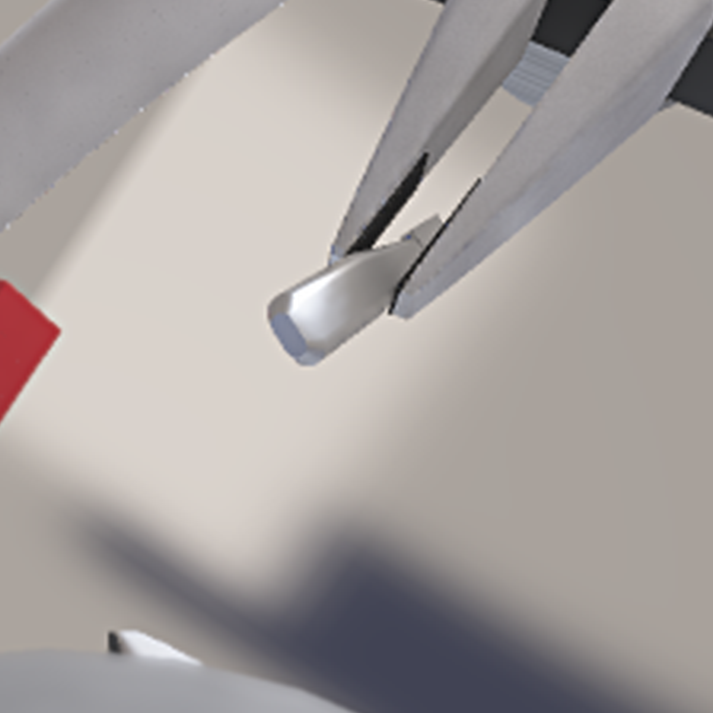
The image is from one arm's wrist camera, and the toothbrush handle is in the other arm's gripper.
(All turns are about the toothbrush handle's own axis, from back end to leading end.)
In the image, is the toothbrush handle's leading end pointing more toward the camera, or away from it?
Toward
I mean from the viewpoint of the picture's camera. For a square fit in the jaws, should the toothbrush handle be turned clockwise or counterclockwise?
Counterclockwise
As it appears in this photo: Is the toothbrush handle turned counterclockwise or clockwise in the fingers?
Clockwise
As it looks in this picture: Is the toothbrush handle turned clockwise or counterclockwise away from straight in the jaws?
Clockwise
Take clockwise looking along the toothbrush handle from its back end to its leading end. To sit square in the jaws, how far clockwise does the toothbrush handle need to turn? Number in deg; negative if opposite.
29
